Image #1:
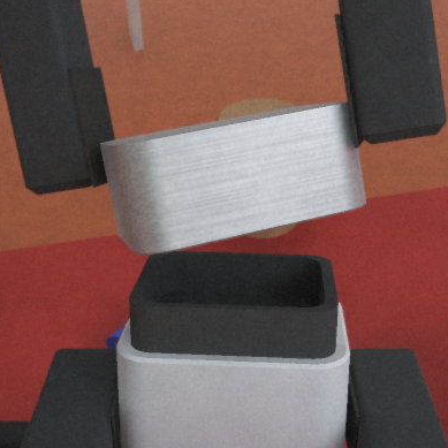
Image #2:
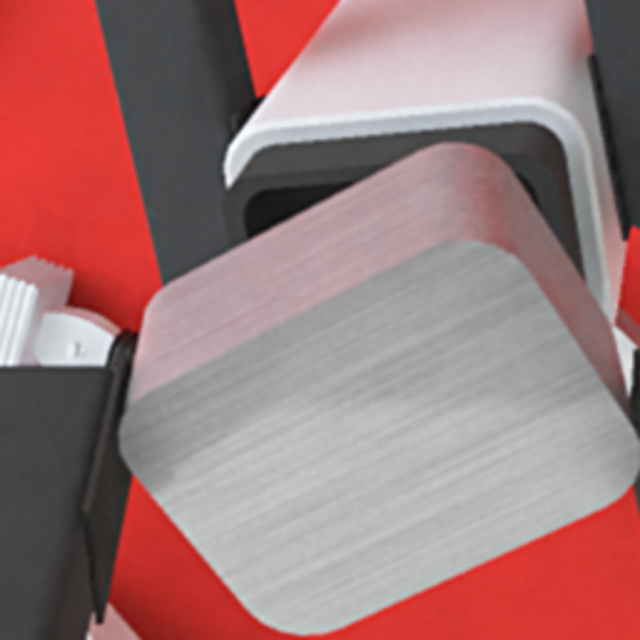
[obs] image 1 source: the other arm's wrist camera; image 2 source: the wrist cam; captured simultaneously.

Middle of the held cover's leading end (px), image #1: (237, 219)
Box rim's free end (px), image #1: (236, 278)
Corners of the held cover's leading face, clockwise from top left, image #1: (115, 232), (309, 190), (379, 204), (139, 259)
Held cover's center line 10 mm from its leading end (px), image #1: (226, 163)
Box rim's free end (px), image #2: (401, 283)
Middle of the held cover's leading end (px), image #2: (379, 336)
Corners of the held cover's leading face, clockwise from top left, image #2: (117, 309), (478, 117), (637, 362), (292, 527)
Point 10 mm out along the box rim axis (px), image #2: (381, 331)
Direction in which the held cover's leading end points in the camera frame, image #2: [0.01, -0.43, 0.90]
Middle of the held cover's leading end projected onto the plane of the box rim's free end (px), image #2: (401, 283)
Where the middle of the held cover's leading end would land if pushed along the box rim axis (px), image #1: (236, 278)

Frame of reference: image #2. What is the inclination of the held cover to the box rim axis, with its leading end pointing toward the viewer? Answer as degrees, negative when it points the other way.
1

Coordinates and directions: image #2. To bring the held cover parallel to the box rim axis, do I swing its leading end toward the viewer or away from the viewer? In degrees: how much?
Away, 1°

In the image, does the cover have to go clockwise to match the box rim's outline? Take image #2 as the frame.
Yes.

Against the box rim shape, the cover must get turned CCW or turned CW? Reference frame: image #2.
CW

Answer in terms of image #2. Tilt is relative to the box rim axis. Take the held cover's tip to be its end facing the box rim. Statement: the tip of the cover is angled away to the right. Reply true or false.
false

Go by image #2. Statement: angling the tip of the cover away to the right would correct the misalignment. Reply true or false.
true

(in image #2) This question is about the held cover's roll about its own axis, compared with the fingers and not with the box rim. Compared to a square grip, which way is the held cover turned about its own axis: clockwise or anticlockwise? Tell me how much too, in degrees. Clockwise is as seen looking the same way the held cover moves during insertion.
Anticlockwise, 31°
